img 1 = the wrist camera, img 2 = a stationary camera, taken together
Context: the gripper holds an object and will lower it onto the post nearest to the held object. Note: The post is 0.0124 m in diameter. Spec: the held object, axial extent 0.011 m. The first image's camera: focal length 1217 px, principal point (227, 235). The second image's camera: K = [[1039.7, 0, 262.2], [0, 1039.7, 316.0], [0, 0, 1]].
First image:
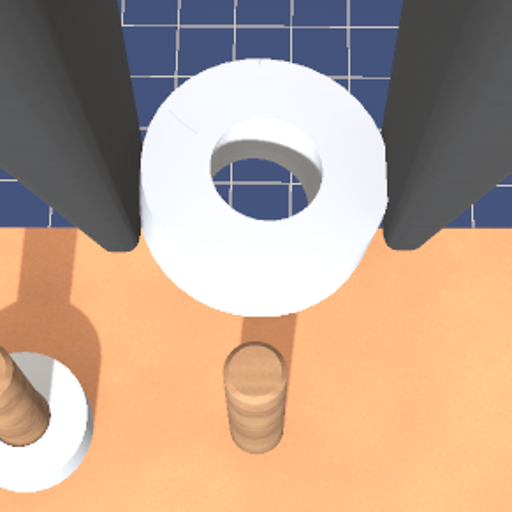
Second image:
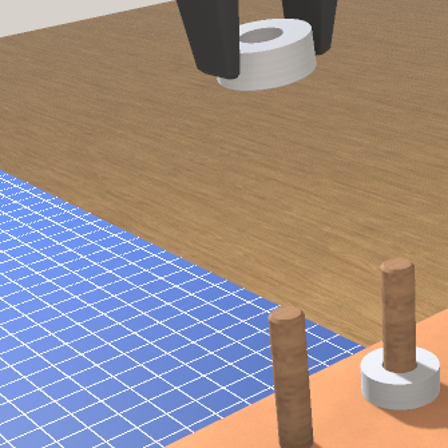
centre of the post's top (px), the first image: (255, 371)
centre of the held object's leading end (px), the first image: (256, 206)
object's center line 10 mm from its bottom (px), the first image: (265, 173)
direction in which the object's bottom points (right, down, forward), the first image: [-0.09, 0.37, 0.92]
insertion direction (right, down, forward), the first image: [0.03, 0.35, 0.94]
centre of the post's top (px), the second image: (286, 312)
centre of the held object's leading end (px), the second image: (266, 72)
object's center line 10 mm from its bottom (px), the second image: (261, 39)
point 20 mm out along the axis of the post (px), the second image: (281, 258)
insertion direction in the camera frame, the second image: [0.08, 0.89, 0.45]
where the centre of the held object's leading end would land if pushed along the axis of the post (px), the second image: (285, 314)
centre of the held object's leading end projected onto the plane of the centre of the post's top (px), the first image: (258, 367)
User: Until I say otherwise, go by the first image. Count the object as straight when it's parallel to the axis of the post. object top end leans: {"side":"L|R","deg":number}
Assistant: {"side":"R","deg":7}
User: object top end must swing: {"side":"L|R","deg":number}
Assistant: {"side":"L","deg":7}
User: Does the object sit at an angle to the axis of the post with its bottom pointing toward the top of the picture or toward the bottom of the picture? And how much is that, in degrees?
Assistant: down, 1 degree
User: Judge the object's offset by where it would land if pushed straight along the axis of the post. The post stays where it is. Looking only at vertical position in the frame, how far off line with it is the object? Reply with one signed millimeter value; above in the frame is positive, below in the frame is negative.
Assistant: +1 mm
